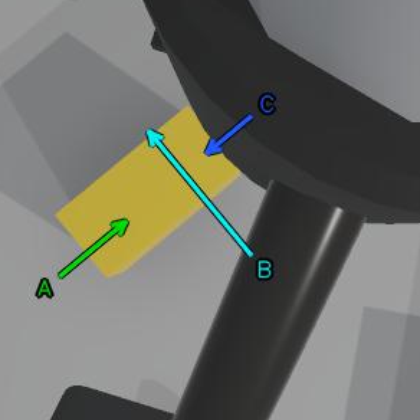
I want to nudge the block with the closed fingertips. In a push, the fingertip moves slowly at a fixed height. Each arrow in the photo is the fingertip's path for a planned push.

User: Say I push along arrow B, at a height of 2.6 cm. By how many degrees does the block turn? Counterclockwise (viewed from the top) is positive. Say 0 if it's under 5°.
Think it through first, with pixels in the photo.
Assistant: The push goes from [250, 254] to [149, 132].
In the photo, it goes mostly up.
The center of mass is at [153, 193].
The push's line passes right of the center of mass.
Pushing up, right of the center of mass, turns it counterclockwise.
Answer: 60
